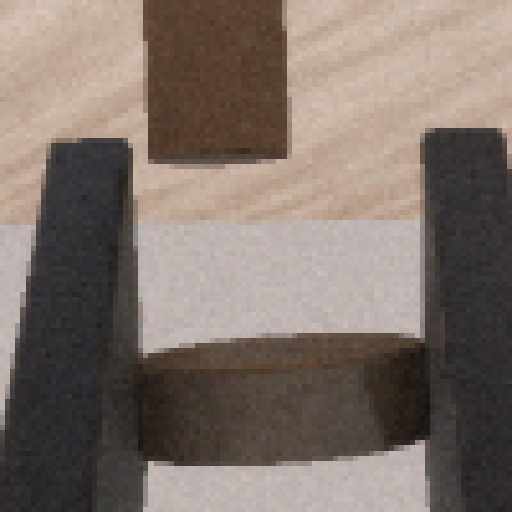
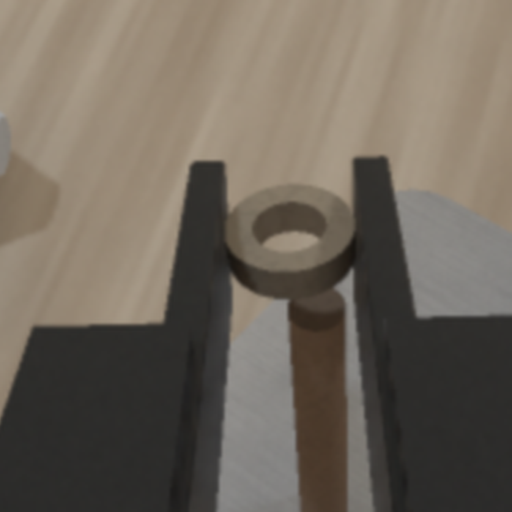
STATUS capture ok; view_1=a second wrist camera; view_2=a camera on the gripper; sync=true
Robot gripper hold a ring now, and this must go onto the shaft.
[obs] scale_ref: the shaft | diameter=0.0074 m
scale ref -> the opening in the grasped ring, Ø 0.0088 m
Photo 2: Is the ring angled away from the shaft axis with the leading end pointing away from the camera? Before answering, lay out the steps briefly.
Leading end at [292, 256]
10 mm back along its center line: [286, 194]
If it were straight, that would be at [289, 203]
The difference has a component of 10.6 px away from the camera
At about 6.63 px/mm, that's 10.6 / 6.63 = 1.6 mm
Its rear end leans asin(1.6 / 10) = 9° that way, so its leading end points toward the camera
Answer: no

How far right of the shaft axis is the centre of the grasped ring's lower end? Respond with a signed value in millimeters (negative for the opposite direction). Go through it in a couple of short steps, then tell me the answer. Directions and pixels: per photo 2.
Leading end at [292, 256], shaft at [316, 307]
Gap along the axis ≈ 10.2 mm
Pushed straight on, it lands at [294, 305]
Its miss has a component of 21.8 px left
Scale that way ≈ 7.96 px/mm
Offset = 21.8 / 7.96 = 2.7 mm
Answer: -2.7

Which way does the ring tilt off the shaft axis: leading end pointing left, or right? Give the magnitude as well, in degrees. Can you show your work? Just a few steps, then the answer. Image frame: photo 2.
Leading end at [292, 256]
10 mm back along its center line: [286, 194]
If it were straight, that would be at [289, 203]
The difference has a component of 2.7 px left
At about 8.69 px/mm, that's 2.7 / 8.69 = 0.3 mm
Its rear end leans asin(0.3 / 10) = 2° that way, so its leading end points right
Answer: right, 2°

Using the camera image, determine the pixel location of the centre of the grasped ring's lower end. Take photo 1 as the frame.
[278, 350]

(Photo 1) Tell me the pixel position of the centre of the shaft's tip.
[219, 157]

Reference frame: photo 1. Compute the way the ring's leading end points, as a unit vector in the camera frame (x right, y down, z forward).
[-0.08, -0.99, -0.11]

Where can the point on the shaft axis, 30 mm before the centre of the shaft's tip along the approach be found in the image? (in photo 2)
[311, 148]

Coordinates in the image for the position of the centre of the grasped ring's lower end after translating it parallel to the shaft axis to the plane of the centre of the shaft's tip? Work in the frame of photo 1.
[271, 156]
